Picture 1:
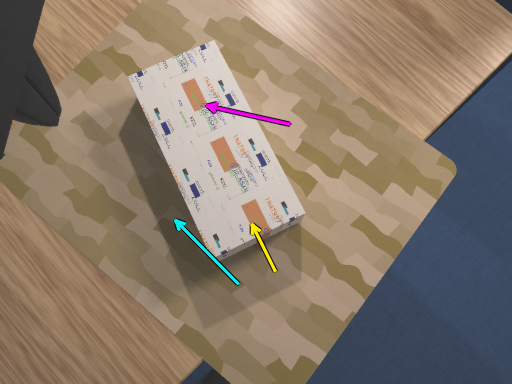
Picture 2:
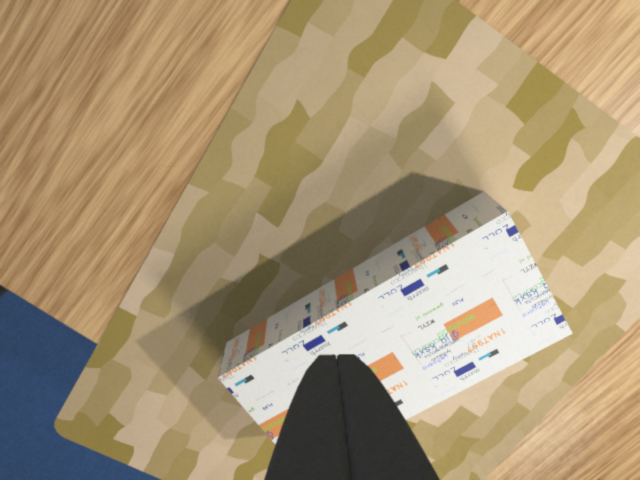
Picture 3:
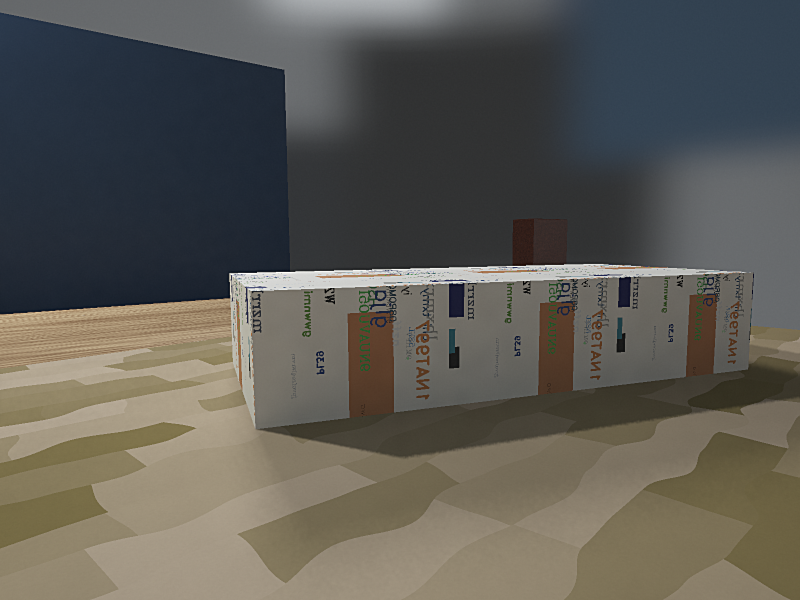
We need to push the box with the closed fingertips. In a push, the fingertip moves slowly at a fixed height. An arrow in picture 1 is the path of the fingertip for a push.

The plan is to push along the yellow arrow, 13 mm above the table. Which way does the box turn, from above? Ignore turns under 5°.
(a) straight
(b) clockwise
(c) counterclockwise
a
